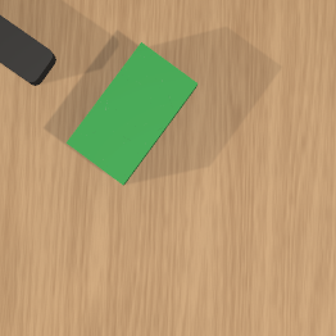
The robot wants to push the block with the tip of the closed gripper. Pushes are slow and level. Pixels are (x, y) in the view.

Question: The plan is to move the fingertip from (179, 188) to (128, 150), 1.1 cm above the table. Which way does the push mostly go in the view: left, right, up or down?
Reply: left

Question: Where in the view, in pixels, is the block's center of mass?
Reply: (132, 114)

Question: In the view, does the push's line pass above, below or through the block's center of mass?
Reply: Below it

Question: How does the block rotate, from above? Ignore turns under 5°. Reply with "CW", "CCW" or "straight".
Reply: CW
